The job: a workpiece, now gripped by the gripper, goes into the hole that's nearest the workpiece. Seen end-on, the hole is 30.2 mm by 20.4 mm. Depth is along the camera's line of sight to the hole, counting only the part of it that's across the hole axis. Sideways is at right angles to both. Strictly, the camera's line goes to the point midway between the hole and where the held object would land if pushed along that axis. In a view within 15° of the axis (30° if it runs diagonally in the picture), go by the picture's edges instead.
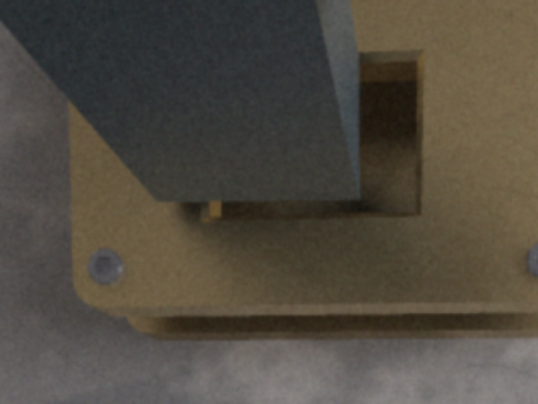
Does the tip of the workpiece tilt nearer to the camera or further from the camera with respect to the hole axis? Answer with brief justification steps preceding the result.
Tip at (258, 134)
30 mm back along its center line: (209, 23)
If it were straight, that would be at (189, 22)
The difference has a component of 11.0 px nearer to the camera
At about 9.35 px/mm, that's 11.0 / 9.35 = 1.2 mm
Its back end leans asin(1.2 / 30) = 2° that way, so its tip points further from the camera
So: further
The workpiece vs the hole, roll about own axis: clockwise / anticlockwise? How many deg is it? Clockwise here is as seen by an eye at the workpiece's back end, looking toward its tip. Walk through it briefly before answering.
Across its tip, its midline runs from (166, 135) to (351, 132)
Matched to the hole, that would run from (166, 134) to (351, 133)
So it's rolled about 1° anticlockwise
So: 1 degree anticlockwise
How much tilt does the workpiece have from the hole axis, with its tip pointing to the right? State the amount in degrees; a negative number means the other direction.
-3
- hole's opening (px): (310, 137)
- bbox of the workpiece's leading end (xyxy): [164, 70, 351, 196]
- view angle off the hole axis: 24 degrees
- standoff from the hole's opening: 2.2 mm
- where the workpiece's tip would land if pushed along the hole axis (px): (262, 140)
